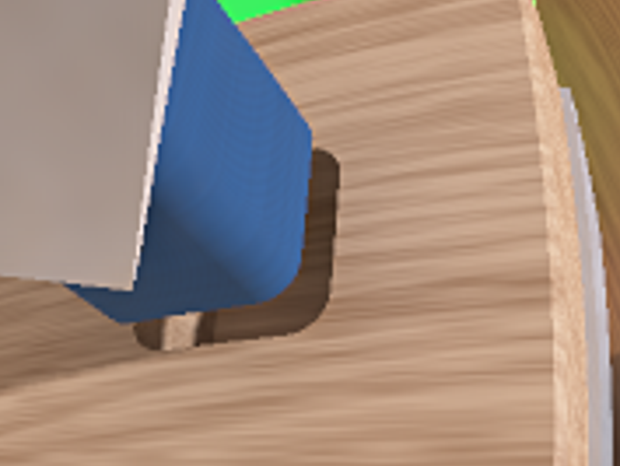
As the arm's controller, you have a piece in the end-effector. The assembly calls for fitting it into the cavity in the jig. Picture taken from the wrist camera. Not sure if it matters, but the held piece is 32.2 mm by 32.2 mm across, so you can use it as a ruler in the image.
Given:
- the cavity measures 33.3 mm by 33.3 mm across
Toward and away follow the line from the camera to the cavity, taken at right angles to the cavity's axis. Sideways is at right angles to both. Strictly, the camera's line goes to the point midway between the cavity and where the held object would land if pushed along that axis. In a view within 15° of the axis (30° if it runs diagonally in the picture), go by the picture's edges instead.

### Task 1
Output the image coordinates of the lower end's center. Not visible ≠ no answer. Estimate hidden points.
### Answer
(209, 220)
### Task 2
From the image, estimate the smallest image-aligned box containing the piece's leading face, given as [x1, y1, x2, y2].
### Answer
[108, 120, 311, 324]
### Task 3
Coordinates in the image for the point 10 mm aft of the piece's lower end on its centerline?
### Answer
(171, 182)
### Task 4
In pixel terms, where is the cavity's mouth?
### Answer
(234, 246)
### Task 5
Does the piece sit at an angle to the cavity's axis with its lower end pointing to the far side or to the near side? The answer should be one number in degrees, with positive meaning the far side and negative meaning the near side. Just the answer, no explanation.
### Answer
0
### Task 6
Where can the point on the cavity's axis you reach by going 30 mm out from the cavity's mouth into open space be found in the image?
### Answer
(116, 127)
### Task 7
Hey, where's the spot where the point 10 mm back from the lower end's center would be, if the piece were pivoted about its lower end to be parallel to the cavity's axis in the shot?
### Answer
(171, 182)
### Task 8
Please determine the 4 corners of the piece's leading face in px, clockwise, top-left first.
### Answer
(143, 164), (311, 120), (294, 296), (108, 324)
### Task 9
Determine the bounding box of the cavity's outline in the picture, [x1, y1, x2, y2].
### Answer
[127, 141, 342, 355]
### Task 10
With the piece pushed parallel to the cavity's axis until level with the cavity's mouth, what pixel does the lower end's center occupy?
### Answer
(233, 245)
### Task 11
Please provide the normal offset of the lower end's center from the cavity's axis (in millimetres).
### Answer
0.2 mm
